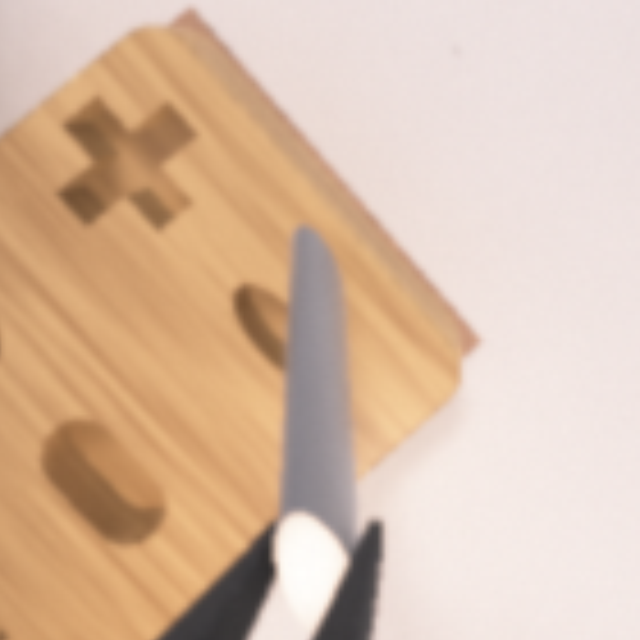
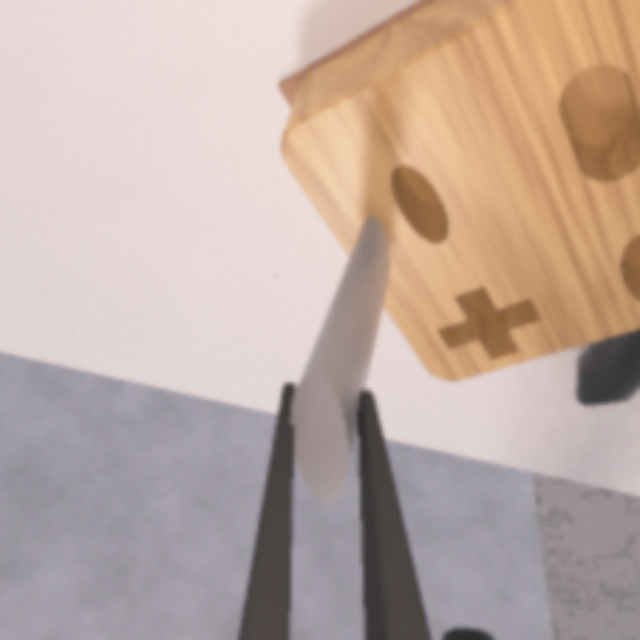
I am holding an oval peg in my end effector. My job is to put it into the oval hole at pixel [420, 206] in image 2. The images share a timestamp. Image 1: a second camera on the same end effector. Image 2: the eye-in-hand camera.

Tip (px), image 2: [373, 259]
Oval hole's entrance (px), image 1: [278, 333]

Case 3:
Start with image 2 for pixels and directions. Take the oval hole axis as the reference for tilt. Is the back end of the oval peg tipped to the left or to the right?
left

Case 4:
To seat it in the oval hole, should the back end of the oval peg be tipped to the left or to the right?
right
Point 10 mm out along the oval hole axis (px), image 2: [420, 224]

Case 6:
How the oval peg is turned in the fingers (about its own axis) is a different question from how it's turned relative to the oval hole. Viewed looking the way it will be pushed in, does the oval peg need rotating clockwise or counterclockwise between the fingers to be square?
clockwise

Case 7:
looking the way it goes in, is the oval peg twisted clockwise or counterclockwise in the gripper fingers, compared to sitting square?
counterclockwise

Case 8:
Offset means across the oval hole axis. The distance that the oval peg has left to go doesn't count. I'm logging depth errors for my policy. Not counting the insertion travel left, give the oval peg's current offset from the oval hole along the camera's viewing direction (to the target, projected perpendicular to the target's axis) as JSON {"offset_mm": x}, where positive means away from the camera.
{"offset_mm": 14}
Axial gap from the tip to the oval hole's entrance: 0.010 m
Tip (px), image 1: [318, 276]

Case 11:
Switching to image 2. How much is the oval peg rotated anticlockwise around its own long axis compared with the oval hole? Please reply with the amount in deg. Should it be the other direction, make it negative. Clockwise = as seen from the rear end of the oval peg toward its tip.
-23

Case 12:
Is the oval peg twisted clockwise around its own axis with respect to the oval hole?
Yes
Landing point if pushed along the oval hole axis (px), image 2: [375, 240]
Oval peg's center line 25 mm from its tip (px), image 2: [365, 289]
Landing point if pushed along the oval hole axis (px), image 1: [323, 268]

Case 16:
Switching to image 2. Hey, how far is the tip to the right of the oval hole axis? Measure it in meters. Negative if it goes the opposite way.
-0.013

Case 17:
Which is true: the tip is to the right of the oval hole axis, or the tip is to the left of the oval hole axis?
Left
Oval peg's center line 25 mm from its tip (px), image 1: [319, 331]

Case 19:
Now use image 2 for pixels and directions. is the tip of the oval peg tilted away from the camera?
yes

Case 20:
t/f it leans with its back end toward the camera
true
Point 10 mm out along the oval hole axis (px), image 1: [272, 343]

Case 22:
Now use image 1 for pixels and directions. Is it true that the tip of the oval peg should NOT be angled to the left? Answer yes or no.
yes

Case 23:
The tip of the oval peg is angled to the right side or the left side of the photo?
It is angled to the left side.
